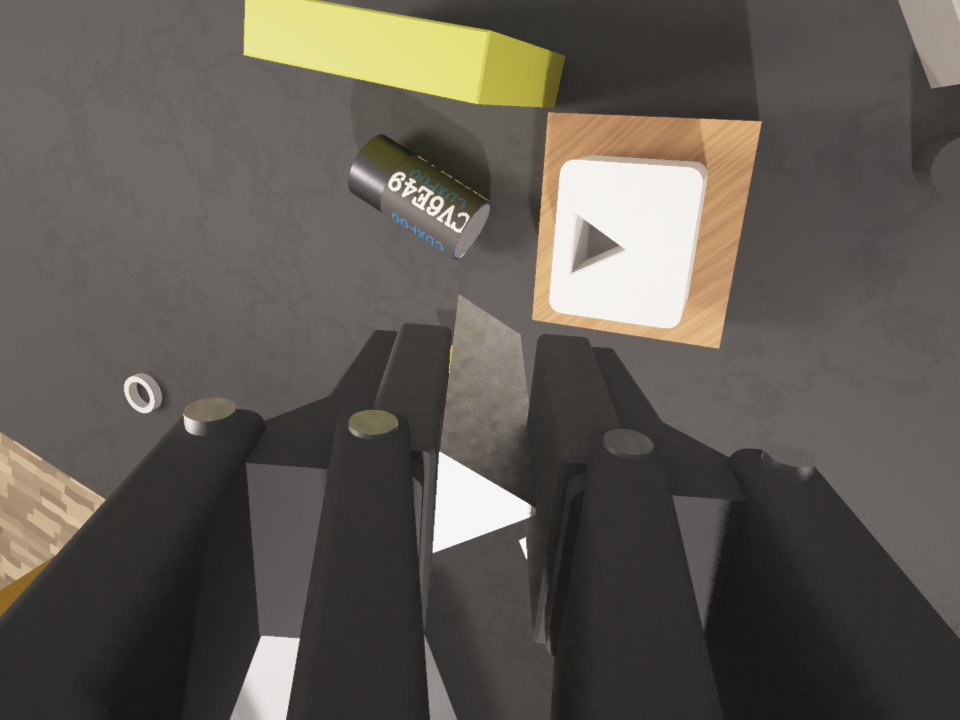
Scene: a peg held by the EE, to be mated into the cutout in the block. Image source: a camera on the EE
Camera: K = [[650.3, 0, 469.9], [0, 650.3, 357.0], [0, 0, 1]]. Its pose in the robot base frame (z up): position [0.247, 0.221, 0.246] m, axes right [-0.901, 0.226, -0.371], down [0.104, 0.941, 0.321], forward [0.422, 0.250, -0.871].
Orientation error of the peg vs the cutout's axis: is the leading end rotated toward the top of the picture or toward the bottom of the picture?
up

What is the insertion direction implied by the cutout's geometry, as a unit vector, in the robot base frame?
[0.00, 0.00, -1.00]

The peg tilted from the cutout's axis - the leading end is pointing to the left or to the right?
left

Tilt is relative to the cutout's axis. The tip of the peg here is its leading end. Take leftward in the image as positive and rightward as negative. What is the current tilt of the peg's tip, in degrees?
20.4°

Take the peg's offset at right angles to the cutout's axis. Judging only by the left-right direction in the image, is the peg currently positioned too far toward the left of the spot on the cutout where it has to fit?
Yes

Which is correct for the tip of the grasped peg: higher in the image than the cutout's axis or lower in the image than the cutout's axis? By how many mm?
lower, 3.9 mm

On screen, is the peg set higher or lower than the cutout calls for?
lower

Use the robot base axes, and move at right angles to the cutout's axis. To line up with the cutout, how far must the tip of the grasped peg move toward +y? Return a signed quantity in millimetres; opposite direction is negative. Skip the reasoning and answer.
-2.4

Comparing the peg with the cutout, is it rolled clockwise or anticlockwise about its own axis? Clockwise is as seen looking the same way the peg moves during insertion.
clockwise

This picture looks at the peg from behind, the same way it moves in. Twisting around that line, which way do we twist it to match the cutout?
Counterclockwise.

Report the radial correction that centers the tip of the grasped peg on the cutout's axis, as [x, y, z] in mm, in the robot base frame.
[-6.6, -2.4, 0.0]

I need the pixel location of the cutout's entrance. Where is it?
[590, 246]

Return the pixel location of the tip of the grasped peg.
[477, 331]

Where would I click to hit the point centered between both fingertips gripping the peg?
[487, 406]

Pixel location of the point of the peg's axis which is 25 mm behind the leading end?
[475, 389]

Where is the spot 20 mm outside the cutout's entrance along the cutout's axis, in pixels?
[574, 259]

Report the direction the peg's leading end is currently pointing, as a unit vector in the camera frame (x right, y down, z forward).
[0.02, -0.41, 0.91]

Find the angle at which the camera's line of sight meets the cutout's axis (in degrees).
15.3°

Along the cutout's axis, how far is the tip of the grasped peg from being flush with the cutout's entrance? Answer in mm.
76.2 mm

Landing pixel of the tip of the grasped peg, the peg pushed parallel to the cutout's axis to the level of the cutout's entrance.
[570, 257]
